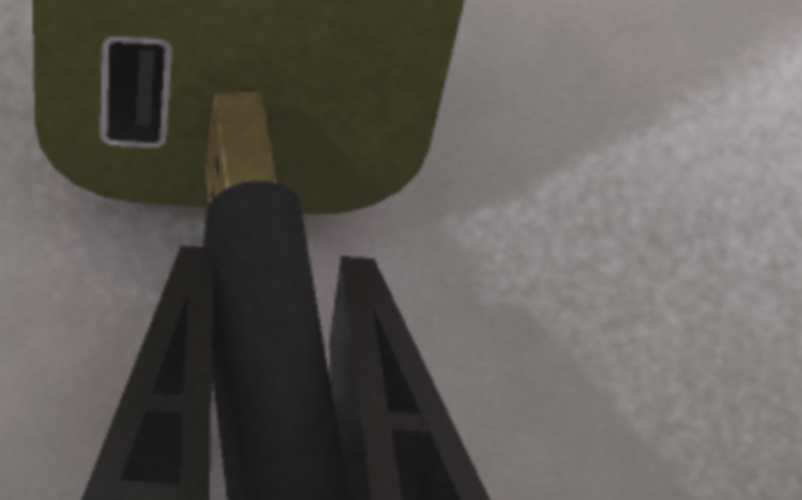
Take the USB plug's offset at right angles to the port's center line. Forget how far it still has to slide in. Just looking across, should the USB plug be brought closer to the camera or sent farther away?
closer

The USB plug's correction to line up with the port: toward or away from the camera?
Toward

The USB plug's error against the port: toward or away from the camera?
Away

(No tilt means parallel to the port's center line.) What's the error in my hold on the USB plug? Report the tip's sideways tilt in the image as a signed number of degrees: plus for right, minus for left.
-8.4°

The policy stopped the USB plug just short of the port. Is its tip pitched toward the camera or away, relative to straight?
Its tip is pitched toward the camera.

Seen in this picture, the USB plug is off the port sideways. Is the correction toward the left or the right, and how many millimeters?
Toward the left, 9.4 mm

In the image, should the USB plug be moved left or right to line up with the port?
Left
